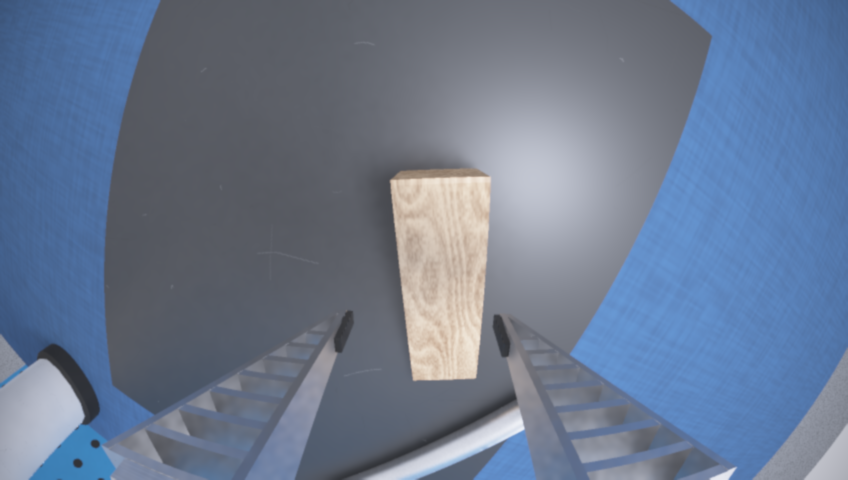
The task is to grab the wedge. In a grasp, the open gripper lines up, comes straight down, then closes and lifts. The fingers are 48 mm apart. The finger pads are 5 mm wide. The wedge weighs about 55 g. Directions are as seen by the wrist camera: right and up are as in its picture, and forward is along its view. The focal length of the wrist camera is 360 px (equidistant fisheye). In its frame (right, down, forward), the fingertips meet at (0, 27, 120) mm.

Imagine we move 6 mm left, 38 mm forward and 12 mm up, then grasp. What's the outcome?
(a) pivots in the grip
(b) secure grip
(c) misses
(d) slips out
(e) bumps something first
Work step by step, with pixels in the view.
Open fingertips: (357, 273) and (464, 276)
Their height above the table: 19 mm
Way in: a finger hits the wedge at (471, 277).
Answer: e

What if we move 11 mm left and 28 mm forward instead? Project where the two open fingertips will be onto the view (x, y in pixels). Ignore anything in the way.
(340, 302) and (453, 306)

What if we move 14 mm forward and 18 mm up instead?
(359, 263) and (486, 266)
